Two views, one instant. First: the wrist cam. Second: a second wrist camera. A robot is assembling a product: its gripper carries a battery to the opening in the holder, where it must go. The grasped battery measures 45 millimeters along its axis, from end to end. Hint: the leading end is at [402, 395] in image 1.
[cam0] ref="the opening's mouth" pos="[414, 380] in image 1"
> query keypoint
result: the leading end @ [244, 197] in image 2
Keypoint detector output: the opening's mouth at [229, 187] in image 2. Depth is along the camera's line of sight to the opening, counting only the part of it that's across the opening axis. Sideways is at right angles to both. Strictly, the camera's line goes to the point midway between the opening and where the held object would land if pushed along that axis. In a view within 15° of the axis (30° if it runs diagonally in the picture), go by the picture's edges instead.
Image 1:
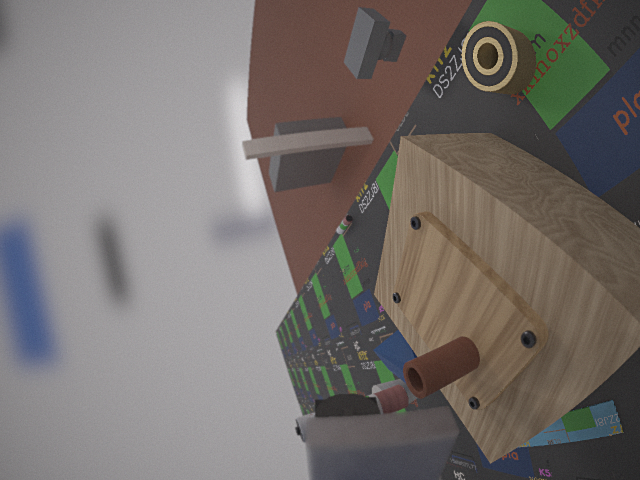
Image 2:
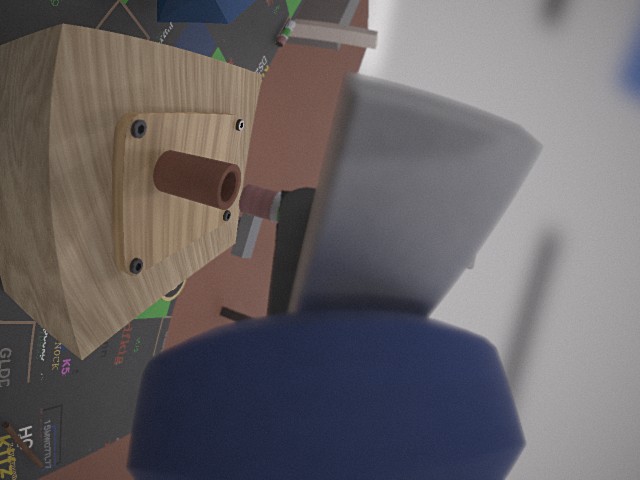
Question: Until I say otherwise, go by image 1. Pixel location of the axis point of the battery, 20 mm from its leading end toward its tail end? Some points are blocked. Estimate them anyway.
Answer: [358, 412]

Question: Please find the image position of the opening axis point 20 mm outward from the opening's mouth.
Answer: [373, 398]

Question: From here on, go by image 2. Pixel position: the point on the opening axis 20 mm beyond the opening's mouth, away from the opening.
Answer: [278, 200]

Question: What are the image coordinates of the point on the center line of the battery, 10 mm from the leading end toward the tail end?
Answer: [270, 205]

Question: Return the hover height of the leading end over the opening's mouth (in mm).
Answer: 9

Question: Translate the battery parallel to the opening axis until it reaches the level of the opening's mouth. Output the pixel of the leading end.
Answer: [223, 192]

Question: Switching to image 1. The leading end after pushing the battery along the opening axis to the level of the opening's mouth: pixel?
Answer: [420, 387]

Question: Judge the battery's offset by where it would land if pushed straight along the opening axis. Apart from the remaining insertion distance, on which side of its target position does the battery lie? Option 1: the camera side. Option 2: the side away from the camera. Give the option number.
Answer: 1

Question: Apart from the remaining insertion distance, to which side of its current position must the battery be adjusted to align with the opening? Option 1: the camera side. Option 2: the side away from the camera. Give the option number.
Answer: 2

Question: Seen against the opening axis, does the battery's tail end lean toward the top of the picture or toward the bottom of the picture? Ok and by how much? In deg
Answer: 3° up

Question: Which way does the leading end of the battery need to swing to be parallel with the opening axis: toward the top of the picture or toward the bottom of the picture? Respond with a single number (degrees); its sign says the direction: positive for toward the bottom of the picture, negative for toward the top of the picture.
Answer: -3
